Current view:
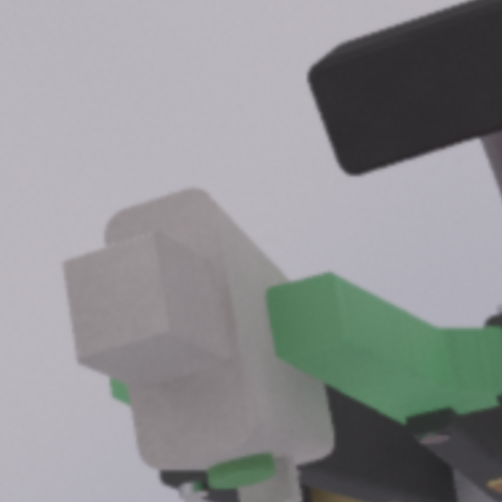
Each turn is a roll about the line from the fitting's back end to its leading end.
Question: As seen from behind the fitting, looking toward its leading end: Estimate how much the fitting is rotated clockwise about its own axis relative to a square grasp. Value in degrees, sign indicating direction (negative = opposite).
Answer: 3
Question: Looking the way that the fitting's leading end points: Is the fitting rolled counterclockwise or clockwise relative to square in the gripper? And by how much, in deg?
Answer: clockwise, 3°
